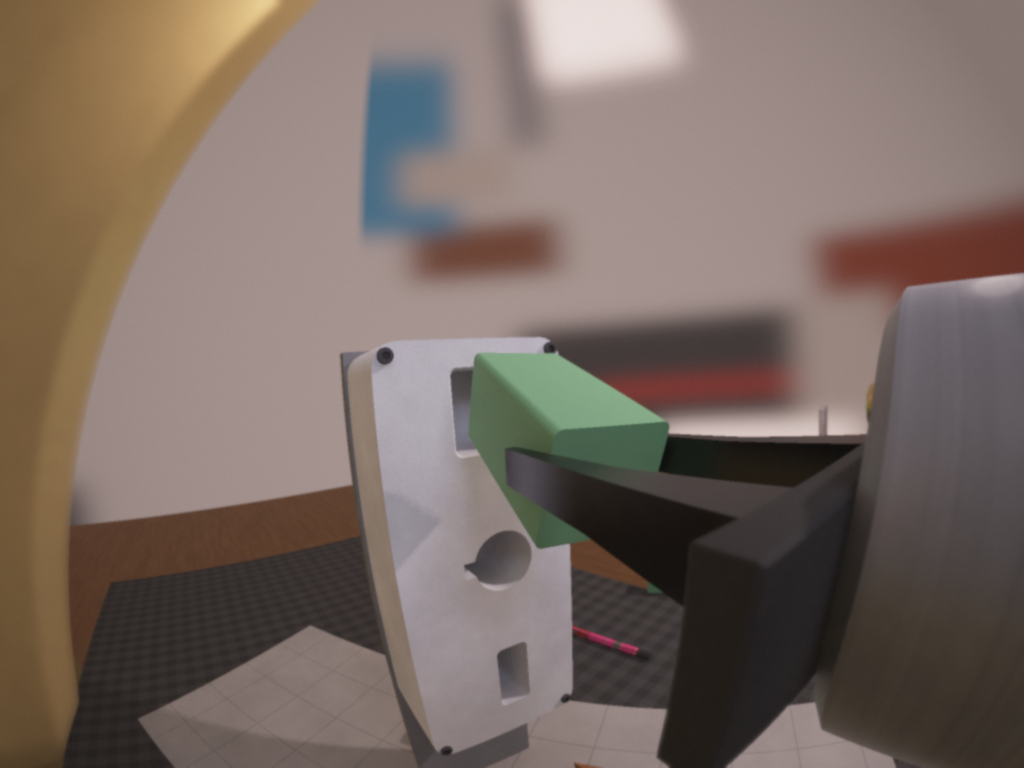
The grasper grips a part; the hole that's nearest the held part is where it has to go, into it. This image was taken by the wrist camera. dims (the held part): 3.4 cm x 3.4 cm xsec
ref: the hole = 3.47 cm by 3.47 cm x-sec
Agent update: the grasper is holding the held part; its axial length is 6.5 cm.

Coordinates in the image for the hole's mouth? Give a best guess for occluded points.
[491, 409]
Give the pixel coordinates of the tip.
[514, 396]
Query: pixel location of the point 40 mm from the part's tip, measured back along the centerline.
[560, 443]
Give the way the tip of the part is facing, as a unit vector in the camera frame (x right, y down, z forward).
[-0.33, -0.32, 0.89]
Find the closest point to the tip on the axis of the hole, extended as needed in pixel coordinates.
[514, 410]
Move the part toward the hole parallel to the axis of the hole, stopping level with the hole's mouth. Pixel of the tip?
[491, 396]
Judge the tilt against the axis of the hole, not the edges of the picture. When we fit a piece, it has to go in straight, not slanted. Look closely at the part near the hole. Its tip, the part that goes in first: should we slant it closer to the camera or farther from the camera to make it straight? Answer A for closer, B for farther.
A
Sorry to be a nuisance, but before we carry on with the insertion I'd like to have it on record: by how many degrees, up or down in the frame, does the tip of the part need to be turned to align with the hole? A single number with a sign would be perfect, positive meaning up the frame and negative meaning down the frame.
-21°
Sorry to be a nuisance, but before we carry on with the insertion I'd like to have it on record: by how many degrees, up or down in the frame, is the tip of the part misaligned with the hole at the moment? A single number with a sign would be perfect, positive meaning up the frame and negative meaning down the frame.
+21°
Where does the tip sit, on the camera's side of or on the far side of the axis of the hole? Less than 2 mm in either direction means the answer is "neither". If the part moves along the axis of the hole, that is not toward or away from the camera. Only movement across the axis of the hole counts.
neither
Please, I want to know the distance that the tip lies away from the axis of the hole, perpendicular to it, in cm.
0.6 cm
